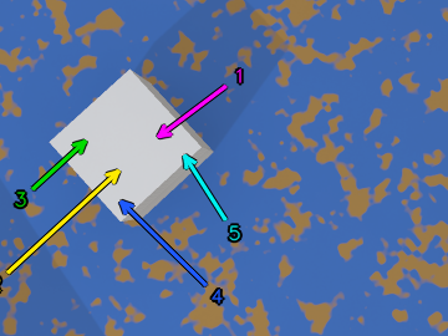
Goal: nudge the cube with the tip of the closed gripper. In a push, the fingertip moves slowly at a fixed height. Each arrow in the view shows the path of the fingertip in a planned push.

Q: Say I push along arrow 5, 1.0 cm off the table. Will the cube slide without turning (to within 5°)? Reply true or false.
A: false

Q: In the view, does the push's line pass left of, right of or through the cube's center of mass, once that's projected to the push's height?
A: Right of it

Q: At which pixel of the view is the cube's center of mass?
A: [136, 147]

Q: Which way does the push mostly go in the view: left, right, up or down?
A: up
